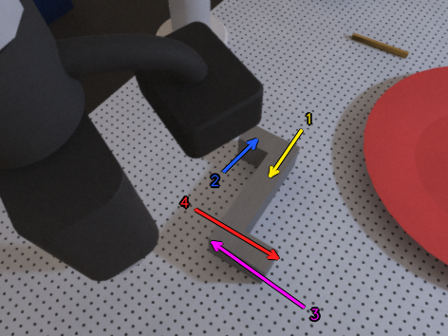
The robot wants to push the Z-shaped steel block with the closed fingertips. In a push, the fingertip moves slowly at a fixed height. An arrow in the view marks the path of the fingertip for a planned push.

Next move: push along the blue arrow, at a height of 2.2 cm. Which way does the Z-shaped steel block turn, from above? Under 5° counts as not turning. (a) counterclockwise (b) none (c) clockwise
c
